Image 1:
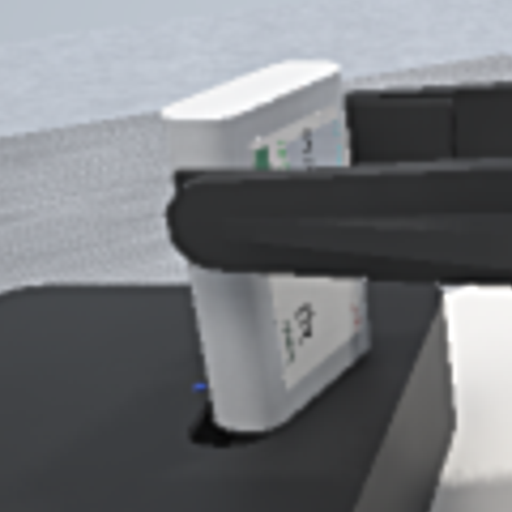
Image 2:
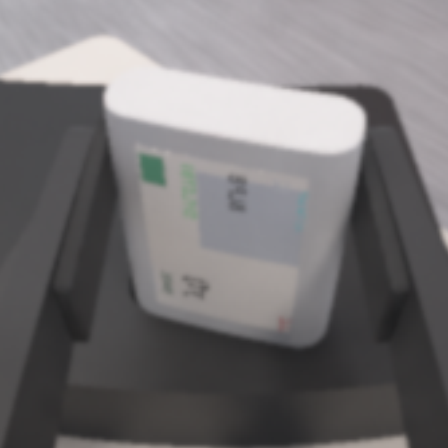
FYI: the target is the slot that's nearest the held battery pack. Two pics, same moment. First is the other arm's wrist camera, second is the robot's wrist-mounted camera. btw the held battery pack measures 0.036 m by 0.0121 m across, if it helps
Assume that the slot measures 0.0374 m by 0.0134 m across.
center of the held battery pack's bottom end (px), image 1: (297, 379)
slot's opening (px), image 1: (260, 387)
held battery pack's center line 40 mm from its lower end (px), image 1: (264, 149)
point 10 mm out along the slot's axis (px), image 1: (250, 334)
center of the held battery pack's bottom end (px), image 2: (231, 306)
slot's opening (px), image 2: (227, 283)
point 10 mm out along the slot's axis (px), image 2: (227, 253)
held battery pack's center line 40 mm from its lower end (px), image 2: (231, 158)
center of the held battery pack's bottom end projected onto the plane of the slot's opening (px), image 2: (231, 309)
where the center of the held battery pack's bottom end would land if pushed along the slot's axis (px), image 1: (298, 385)

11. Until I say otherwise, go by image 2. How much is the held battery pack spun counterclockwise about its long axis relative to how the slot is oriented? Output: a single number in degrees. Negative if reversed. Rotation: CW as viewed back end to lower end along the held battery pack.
-16

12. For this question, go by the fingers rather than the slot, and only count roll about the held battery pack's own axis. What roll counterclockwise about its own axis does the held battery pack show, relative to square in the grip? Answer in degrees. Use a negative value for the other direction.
-16

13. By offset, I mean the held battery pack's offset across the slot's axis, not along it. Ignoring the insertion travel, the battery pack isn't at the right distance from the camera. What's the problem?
It's too close to the camera.

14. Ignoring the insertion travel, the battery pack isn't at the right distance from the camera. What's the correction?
Move it farther from the camera.
